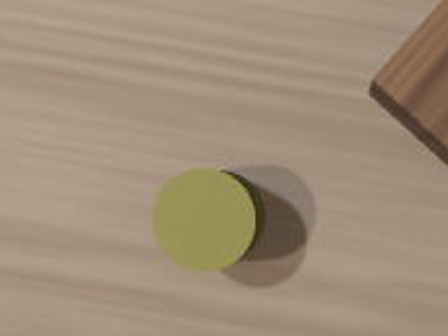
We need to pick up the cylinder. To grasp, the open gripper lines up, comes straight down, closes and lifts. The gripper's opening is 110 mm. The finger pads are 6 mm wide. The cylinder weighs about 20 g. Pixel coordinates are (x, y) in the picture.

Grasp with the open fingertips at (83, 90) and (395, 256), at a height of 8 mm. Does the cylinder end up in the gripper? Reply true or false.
false
